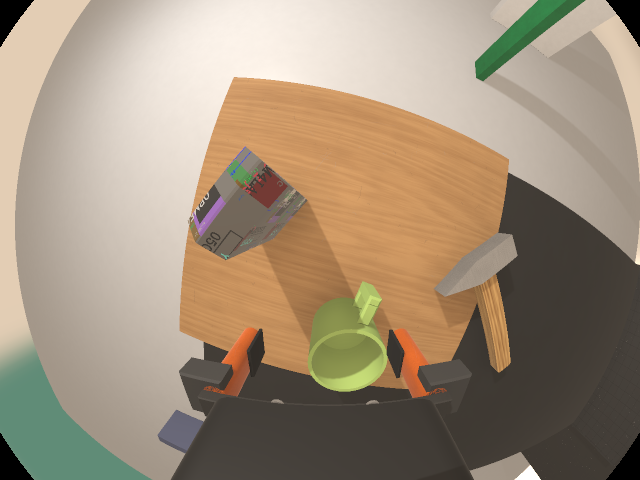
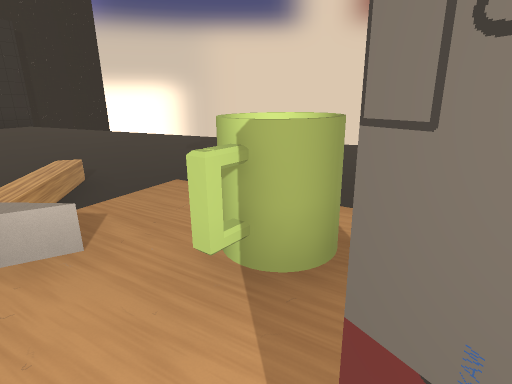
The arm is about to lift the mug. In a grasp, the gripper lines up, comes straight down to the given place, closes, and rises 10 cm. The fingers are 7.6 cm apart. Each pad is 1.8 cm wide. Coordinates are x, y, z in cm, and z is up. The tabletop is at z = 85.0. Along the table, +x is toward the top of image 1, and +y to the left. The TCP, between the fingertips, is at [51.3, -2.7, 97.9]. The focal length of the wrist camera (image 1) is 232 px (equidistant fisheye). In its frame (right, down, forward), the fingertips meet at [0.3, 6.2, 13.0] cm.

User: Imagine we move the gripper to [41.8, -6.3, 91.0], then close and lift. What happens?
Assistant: A finger catches its edge, and pushes it aside.

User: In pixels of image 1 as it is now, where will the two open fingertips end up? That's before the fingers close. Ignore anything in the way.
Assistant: [323, 383] and [394, 380]

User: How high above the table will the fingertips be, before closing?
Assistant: 6.0 cm

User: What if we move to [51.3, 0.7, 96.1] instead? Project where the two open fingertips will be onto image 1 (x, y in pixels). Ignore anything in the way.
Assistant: [225, 323] and [332, 329]

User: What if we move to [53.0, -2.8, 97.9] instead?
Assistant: [264, 316] and [393, 316]
